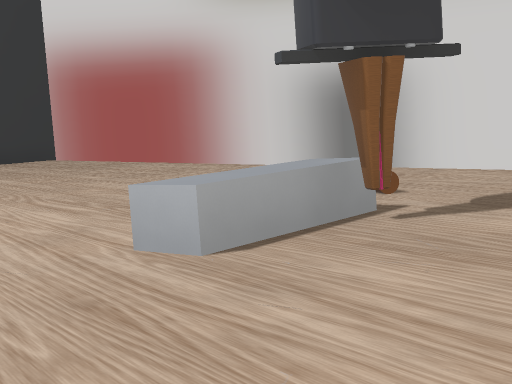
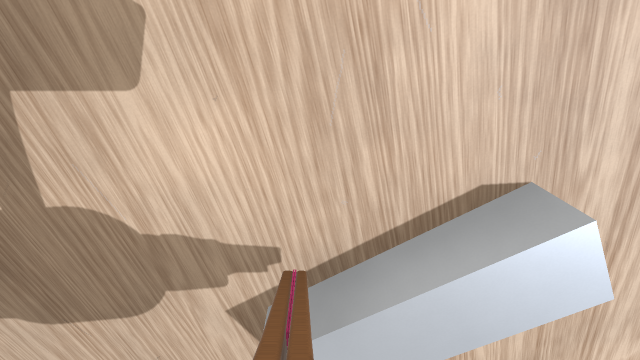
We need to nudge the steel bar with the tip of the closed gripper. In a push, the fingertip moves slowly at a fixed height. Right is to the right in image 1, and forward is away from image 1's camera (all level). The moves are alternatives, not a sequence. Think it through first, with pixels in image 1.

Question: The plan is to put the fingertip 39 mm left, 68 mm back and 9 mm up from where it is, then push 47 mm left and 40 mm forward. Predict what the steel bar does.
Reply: Center of mass: (266, 198)
Path: (312, 188) to (208, 188)
Looking along the push, its line passes 39 mm left of the center of mass.
Pushing on the left turns it clockwise.
Answer: It slides, and turns clockwise by about 20° (seen from above).

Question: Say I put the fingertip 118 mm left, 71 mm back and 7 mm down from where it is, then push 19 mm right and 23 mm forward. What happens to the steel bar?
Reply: Center of mass: (266, 198)
Path: (130, 240) to (179, 229)
The line of the push goes through the center of mass.
That leaves almost no lever to turn it.
Answer: It slides along with almost no turn.

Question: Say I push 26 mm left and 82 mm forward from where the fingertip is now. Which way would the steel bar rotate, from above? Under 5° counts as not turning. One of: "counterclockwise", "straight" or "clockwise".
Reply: Center of mass: (266, 198)
Path: (377, 188) to (315, 180)
Looking along the push, its line passes 56 mm right of the center of mass.
Pushing on the right turns it counterclockwise.
Answer: counterclockwise

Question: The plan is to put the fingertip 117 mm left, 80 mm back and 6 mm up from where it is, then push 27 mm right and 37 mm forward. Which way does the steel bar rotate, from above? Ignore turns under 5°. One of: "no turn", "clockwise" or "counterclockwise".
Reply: Center of mass: (266, 198)
Path: (125, 212) to (197, 198)
The line of the push goes through the center of mass.
That leaves almost no lever to turn it.
Answer: no turn
